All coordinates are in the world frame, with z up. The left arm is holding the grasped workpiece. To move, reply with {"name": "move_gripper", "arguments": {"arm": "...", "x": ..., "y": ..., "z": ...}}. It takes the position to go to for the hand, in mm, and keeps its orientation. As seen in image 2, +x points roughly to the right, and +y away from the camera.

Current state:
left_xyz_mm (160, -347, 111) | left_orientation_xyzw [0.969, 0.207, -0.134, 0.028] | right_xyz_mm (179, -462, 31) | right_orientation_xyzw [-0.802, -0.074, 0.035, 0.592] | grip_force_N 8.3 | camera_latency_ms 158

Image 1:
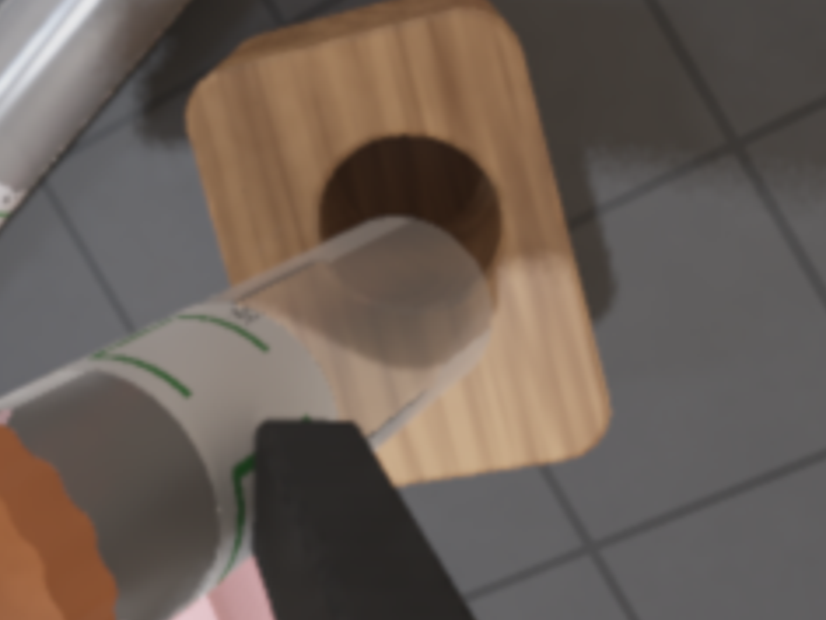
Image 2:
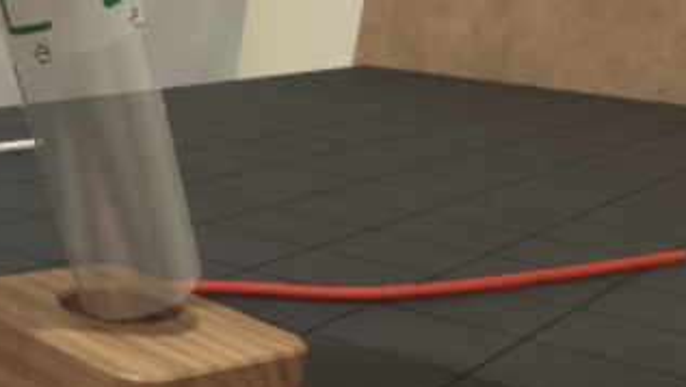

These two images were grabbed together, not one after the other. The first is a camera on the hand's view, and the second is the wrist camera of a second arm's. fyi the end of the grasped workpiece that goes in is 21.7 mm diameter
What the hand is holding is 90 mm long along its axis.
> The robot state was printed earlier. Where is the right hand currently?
(179, -462, 31)

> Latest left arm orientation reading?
[0.969, 0.207, -0.134, 0.028]
